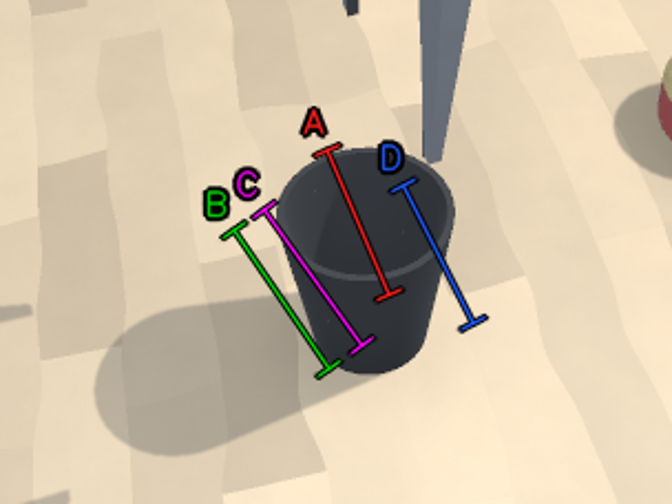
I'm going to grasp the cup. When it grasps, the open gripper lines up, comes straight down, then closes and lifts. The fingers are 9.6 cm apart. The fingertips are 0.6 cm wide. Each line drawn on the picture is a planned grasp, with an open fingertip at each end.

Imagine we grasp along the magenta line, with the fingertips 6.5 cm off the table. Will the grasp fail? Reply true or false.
true
